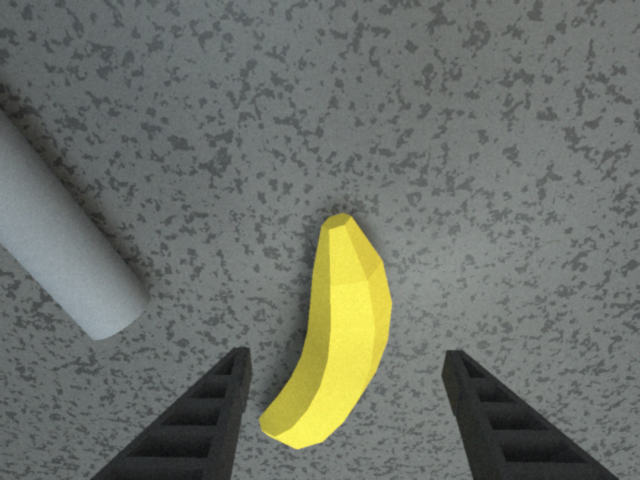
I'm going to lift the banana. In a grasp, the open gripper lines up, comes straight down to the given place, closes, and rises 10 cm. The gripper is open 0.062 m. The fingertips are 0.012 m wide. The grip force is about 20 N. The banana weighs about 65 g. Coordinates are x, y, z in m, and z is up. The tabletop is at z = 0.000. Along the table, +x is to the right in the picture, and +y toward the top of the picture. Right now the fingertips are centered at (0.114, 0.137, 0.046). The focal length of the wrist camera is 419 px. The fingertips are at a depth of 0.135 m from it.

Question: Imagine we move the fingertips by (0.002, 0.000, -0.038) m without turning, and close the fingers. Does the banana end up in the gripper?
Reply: Yes.

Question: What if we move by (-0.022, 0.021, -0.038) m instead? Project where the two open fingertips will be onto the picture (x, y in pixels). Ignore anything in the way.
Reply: (204, 245) and (369, 247)

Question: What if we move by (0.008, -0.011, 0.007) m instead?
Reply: (276, 401) and (469, 403)
